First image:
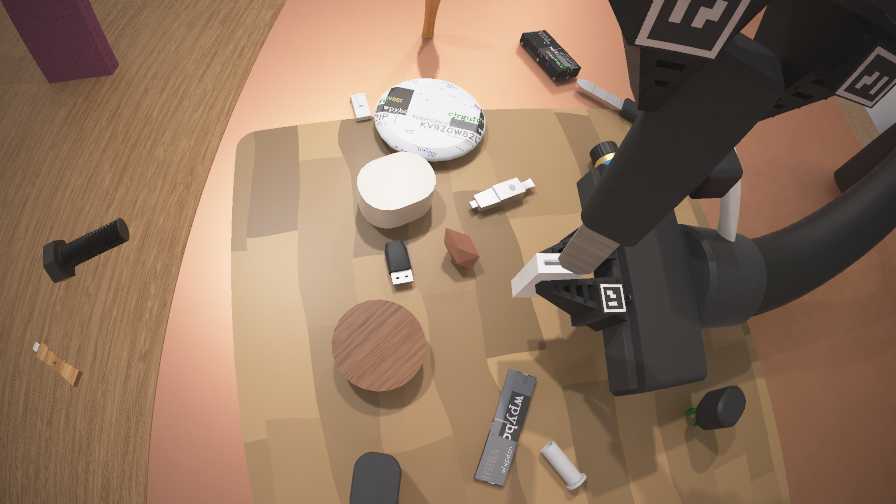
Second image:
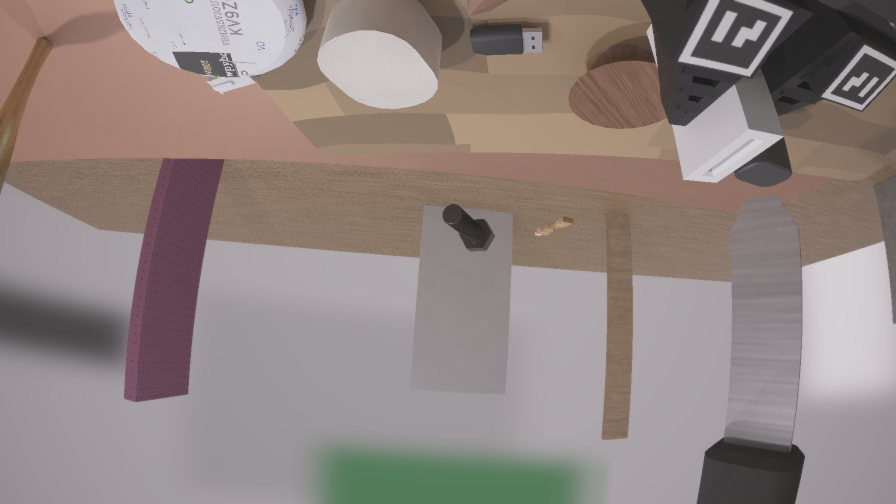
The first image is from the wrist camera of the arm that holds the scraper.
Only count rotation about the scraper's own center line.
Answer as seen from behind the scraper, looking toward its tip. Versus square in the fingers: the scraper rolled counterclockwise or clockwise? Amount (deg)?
27 deg clockwise

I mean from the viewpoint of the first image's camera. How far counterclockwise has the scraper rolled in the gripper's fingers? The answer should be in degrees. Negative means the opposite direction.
-27

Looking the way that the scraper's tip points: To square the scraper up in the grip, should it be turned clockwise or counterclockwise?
Counterclockwise

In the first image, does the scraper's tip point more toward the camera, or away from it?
Away

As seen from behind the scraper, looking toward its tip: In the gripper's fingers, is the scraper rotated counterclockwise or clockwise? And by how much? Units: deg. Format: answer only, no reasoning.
27 deg clockwise
